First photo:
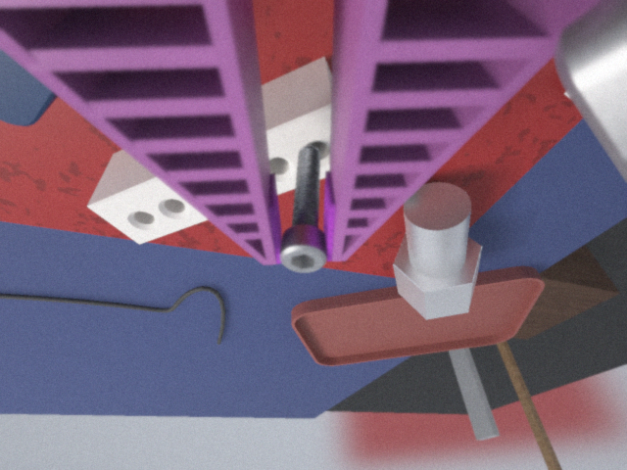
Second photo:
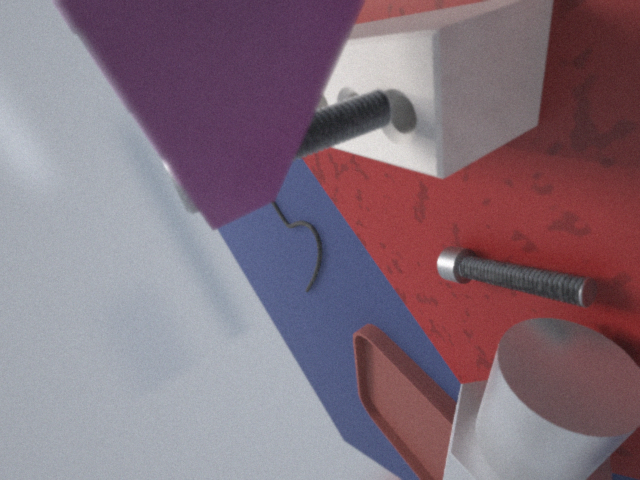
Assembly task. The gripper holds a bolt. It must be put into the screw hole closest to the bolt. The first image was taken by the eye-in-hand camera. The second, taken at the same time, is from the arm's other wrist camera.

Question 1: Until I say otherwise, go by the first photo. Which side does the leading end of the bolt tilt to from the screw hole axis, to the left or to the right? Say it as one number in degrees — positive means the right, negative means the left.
5
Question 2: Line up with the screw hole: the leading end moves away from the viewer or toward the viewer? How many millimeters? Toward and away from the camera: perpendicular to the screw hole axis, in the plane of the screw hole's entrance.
away, 1.6 mm
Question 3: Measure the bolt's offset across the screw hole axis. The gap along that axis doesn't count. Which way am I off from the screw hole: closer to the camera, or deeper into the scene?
Closer to the camera.
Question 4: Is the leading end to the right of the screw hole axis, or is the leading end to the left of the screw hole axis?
left
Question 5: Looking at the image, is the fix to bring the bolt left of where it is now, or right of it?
The fix is to bring it right.
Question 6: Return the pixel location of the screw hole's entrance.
(318, 154)
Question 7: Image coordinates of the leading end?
(309, 154)
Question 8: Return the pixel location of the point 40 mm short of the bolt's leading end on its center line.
(303, 246)
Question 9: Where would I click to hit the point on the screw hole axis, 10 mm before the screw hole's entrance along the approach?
(320, 172)
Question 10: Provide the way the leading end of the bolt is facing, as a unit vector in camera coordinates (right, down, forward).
[0.03, -0.79, 0.62]
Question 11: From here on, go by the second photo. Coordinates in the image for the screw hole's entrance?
(396, 118)
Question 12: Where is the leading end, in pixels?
(382, 107)
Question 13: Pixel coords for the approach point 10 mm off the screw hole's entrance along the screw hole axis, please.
(360, 134)
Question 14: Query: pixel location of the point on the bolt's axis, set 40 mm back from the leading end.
(201, 172)
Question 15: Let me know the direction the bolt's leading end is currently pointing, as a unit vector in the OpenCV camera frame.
[0.86, -0.41, 0.30]
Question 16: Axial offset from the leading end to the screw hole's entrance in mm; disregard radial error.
1.4 mm
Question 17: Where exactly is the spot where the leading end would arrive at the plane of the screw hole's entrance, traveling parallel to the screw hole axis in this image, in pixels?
(387, 105)
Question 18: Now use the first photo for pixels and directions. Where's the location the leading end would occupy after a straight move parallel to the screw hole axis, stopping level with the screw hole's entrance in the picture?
(309, 151)
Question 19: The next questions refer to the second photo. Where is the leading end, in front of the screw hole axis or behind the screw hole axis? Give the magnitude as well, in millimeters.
behind, 1.4 mm
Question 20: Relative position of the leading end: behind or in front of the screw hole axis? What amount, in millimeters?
behind, 1.4 mm
